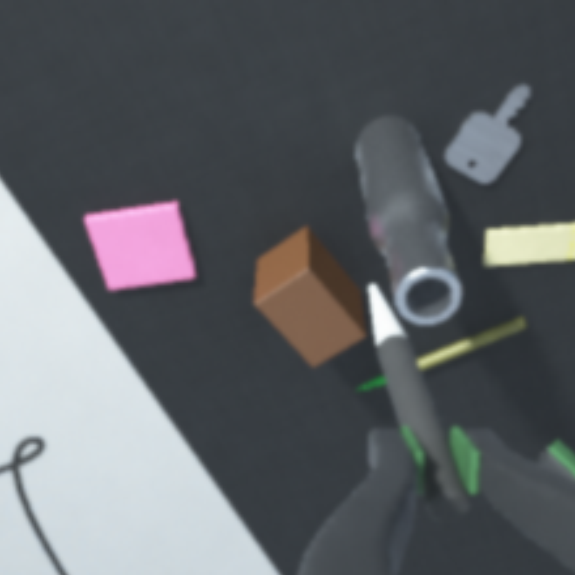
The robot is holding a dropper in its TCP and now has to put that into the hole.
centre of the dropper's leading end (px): (372, 286)
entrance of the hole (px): (428, 297)
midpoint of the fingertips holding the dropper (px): (429, 444)
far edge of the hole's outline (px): (432, 317)
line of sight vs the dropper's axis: 32.7 degrees
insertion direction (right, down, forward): [0.01, -0.59, 0.81]
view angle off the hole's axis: 32.9 degrees
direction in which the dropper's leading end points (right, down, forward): [-0.09, -0.59, 0.81]
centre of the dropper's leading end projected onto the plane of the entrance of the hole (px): (372, 286)
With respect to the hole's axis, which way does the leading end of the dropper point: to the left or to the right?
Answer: left
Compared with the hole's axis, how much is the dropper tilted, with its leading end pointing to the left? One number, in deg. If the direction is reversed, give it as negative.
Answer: 5.3
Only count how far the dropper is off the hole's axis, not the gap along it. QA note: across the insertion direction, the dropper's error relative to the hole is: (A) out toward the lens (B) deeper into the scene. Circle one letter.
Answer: A
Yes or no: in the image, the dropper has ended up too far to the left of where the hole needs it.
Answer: Yes
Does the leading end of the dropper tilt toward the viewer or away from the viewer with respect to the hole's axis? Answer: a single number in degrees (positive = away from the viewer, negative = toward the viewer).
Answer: -1.5
